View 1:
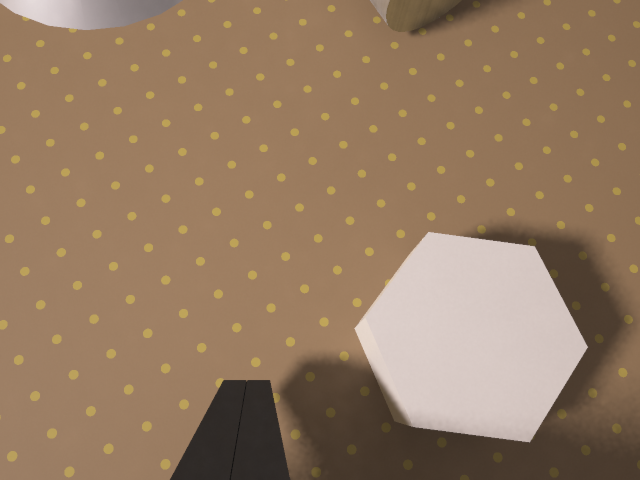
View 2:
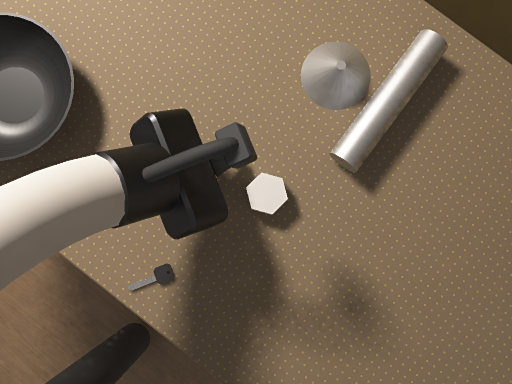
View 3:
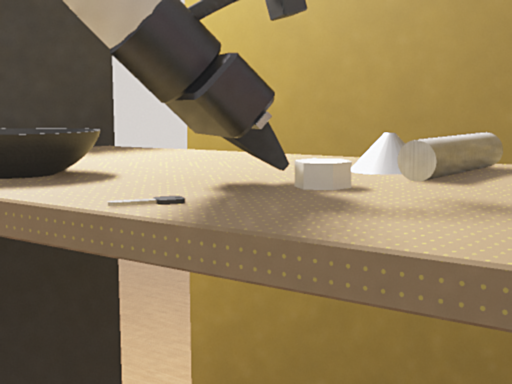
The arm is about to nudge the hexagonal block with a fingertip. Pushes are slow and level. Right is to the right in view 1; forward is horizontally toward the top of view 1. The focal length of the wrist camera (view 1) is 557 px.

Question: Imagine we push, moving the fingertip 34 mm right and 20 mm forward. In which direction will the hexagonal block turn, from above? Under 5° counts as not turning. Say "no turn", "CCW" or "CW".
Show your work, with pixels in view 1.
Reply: The push goes from (247, 391) to (395, 303).
In view 1, it goes mostly right.
The center of mass is at (461, 337).
The push's line passes above the center of mass.
Pushing right, above the center of mass, turns it clockwise.
Answer: CW
